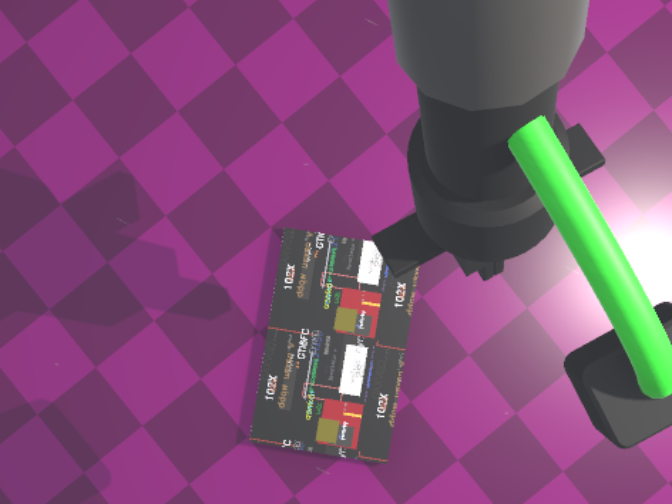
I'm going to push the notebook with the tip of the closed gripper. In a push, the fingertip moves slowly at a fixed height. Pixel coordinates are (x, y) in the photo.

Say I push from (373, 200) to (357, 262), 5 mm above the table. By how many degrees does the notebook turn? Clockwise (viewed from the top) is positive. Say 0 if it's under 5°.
0
